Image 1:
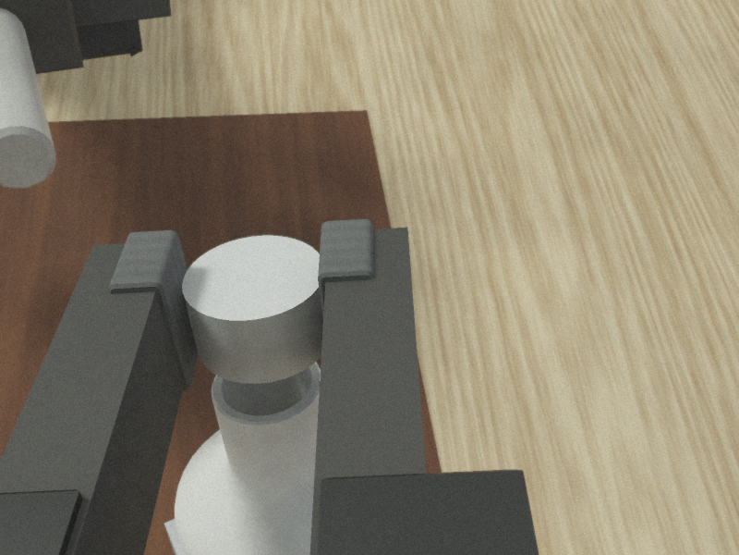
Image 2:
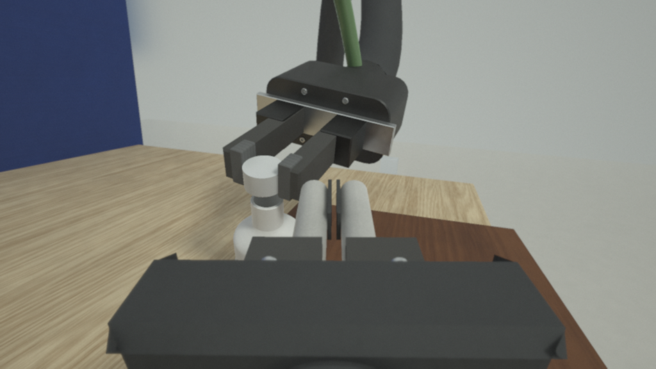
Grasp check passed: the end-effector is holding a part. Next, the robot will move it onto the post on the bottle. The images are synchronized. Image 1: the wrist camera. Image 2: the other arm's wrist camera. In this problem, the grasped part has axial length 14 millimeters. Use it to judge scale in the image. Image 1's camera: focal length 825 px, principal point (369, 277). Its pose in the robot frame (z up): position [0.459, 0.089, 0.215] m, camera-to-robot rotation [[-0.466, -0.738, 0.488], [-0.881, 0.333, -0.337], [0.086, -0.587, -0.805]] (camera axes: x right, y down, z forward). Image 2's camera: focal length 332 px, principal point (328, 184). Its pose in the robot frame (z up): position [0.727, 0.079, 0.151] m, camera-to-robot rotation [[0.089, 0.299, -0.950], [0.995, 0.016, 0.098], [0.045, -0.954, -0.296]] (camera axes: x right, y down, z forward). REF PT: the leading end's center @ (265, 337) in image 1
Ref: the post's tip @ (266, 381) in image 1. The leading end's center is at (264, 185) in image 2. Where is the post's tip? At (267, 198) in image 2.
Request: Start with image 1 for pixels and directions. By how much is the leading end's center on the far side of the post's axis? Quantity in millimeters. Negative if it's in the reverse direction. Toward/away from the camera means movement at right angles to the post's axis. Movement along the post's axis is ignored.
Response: 0.1

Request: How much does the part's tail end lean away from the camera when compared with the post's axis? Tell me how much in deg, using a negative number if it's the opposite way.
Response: 1

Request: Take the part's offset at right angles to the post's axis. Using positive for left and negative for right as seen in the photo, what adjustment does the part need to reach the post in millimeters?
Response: +1.3 mm
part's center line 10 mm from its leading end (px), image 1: (256, 293)
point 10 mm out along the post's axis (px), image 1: (258, 341)
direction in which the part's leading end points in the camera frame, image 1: [0.07, 0.80, 0.59]
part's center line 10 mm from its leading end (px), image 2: (263, 171)
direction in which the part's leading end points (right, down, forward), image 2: [-0.06, 0.80, 0.60]
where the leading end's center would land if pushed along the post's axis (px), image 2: (265, 198)
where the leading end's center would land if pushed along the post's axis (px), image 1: (273, 380)

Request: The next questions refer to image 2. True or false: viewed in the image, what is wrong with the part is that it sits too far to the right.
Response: False

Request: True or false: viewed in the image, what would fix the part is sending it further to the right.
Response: True
